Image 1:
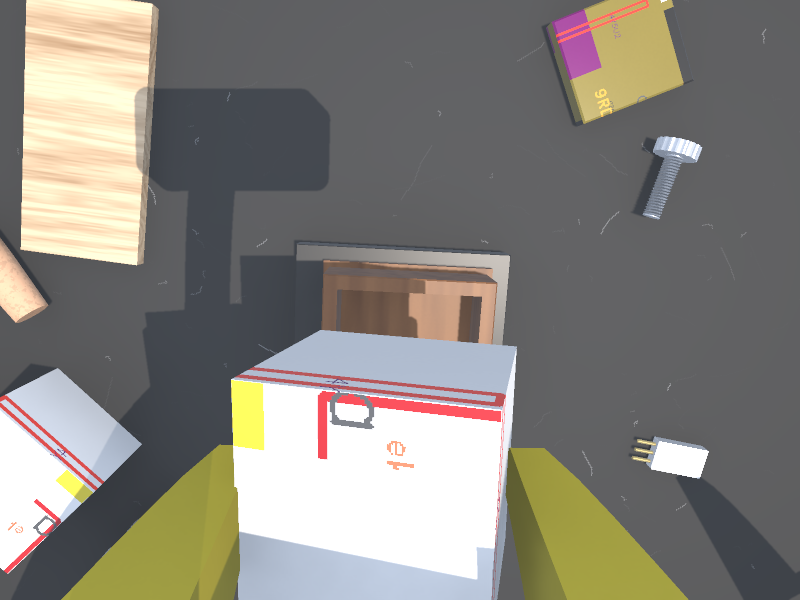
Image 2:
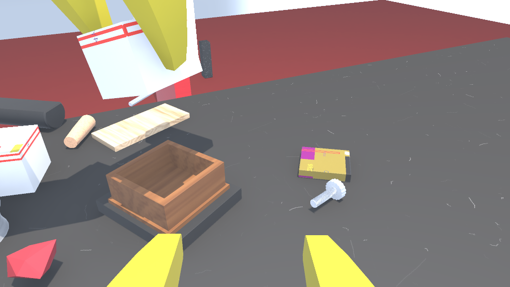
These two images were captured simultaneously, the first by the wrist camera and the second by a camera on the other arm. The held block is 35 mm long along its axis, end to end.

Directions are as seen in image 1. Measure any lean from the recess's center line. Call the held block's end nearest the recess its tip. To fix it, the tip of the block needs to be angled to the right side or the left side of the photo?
It needs to be angled to the left side.
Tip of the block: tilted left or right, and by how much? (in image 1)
Right by 16°
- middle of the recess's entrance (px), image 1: [405, 363]
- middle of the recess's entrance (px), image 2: [166, 167]
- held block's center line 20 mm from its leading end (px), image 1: [385, 476]
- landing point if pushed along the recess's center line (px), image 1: [404, 358]
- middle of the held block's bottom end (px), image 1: [411, 432]
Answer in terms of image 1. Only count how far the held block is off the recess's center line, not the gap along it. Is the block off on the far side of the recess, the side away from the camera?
No
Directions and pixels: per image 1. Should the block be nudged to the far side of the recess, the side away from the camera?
Yes
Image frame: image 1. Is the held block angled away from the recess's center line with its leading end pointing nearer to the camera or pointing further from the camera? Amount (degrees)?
2° further
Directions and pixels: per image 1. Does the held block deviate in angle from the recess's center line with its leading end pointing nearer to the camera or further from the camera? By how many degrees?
2° further
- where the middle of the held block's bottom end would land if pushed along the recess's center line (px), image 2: [167, 166]
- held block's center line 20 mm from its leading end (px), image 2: [140, 50]
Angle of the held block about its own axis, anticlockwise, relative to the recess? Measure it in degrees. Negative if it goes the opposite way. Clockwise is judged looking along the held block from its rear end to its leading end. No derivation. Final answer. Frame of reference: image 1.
2
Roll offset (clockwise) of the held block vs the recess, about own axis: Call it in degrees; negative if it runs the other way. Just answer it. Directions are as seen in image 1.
-2
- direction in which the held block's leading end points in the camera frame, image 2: [0.25, 0.90, 0.35]
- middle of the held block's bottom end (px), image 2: [153, 84]
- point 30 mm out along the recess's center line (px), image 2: [159, 127]
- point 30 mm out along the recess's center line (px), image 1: [409, 396]
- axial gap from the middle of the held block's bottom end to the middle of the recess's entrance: 56.3 mm
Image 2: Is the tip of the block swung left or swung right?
It's swung right.
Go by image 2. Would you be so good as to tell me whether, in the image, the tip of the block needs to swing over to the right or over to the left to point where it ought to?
It needs to swing 10° over to the left.
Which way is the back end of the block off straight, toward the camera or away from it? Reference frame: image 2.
Away from the camera, by 13°.
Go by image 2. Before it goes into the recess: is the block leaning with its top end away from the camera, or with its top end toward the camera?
away
